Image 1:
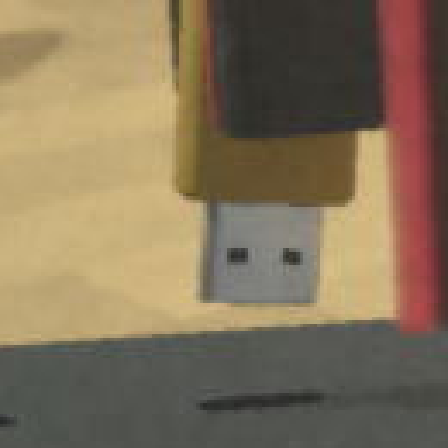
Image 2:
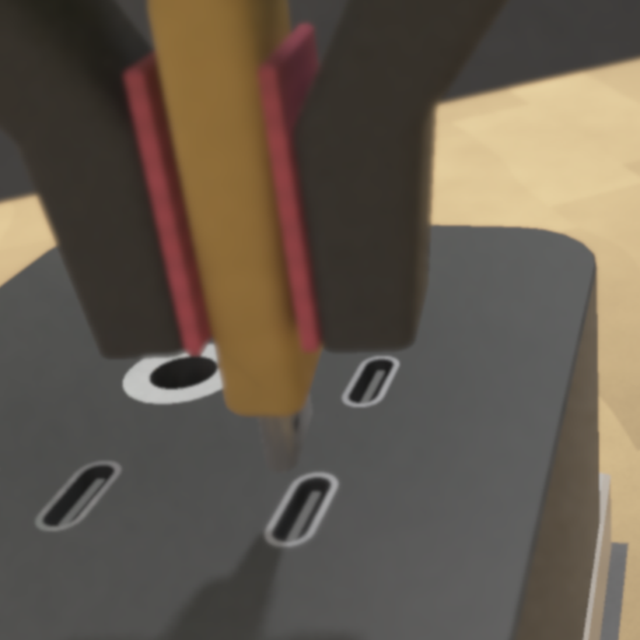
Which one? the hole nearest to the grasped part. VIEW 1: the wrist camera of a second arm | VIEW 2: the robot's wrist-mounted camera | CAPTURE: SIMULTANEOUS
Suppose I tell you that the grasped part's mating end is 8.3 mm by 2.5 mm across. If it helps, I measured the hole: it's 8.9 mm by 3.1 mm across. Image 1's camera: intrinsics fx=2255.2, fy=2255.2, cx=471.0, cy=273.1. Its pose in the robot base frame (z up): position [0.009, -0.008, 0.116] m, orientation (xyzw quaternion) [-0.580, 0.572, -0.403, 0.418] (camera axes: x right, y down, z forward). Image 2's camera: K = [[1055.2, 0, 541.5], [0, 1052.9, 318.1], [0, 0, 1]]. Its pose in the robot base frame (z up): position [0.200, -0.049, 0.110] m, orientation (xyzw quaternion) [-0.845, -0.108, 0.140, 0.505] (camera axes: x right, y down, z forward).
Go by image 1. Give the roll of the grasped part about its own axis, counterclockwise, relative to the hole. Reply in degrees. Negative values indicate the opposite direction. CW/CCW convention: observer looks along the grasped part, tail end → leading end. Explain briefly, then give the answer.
Across its leading end, its midline runs from [197, 301] to [317, 302]
Matched to the hole, that would run from [196, 299] to [318, 304]
So it's rolled about 8° counterclockwise
=> 8

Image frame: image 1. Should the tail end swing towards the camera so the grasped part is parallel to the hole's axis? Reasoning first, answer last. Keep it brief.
If it were straight, the grasped part would be seen about 76° from end-on
It's seen about 80° from end-on
Its tail end leans 80 - 76 = 4° away from the camera, so its leading end points towards the camera
=> yes

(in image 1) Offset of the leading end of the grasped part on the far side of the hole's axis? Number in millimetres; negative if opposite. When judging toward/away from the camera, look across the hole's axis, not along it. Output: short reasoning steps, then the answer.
Image 1: leading end at [258, 301], hole at [262, 402]
Image 2: leading end at [290, 439], hole at [302, 508]
Let g be the gap along the axis, d the offset away from image 1's camera, and s the offset to the right in image 1
s ≈ 0.1 mm
In image 1 it looks 6.8 mm out along the axis: 0.96 g + 0.29 d = 6.8
In image 2 it looks 0.0 mm across the axis (right is positive): 0.88 d - 0.48 s = 0.0
Solving: g = 7.1 mm, d = 0.1 mm
=> 0.1

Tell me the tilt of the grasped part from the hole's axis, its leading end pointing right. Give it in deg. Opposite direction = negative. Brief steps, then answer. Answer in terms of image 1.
Leading end at [258, 301]
10 mm back along its center line: [266, 154]
If it were straight, that would be at [250, 155]
The difference has a component of 15.5 px right
At about 15.1 px/mm, that's 15.5 / 15.1 = 1.0 mm
Its tail end leans asin(1.0 / 10) = 6° that way, so its leading end points left
=> -6

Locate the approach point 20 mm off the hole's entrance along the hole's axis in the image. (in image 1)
[247, 111]

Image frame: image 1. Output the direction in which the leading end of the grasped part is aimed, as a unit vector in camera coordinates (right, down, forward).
[-0.07, 0.99, 0.15]

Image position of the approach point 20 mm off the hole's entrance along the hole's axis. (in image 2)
[265, 296]

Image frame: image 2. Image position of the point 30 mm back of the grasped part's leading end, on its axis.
[235, 89]

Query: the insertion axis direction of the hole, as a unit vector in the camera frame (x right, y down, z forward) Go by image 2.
[0.04, 0.88, 0.47]

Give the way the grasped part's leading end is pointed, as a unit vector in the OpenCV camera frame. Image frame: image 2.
[-0.02, 0.82, 0.57]

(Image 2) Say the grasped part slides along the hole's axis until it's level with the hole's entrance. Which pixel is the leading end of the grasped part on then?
[302, 508]

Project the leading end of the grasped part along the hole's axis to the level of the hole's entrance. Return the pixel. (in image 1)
[263, 402]

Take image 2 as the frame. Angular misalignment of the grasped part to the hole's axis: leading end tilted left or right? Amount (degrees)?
left, 1°

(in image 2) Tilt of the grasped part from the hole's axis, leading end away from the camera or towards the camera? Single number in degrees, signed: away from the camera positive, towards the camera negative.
7

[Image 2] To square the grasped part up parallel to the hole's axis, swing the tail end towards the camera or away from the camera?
away
